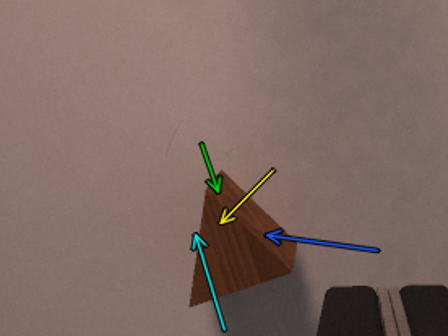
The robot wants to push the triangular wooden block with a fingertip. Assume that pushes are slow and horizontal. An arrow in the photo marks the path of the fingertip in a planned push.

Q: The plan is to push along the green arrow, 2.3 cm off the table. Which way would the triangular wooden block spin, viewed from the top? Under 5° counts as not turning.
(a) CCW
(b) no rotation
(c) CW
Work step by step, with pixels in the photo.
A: The push goes from (201, 143) to (218, 191).
In the photo, it goes mostly down.
The center of mass is at (235, 241).
The push's line passes through the center of mass.
Pushing down, through the center of mass, slides it with almost no turn.
Answer: b
